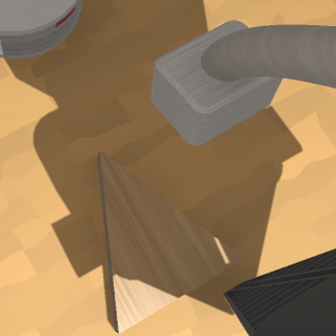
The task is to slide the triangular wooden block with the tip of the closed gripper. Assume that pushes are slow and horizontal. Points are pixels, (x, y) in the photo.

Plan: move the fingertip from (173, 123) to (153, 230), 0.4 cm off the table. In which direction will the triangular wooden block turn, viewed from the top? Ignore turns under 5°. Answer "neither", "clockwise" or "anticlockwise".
neither
